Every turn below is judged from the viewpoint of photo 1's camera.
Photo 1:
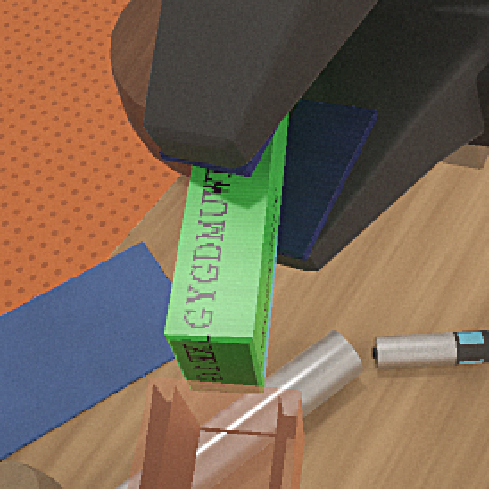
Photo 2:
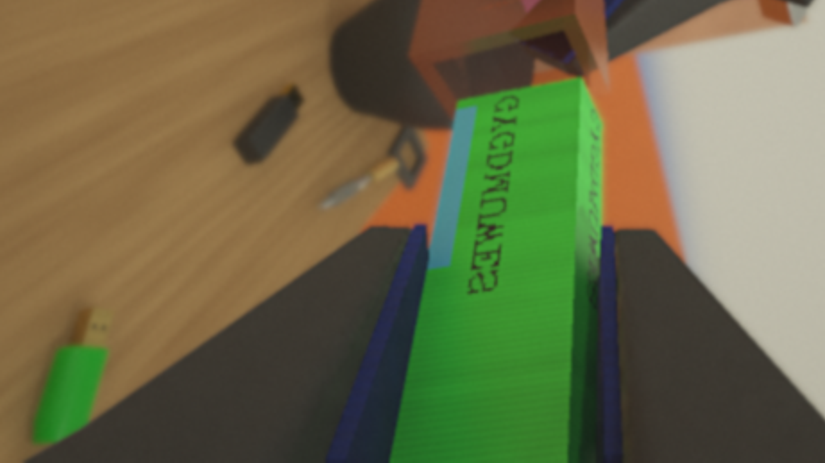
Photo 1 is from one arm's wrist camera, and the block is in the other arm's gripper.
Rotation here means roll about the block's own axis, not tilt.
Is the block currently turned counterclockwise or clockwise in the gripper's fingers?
Clockwise
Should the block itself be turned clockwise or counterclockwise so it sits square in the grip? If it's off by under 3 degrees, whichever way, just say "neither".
Counterclockwise
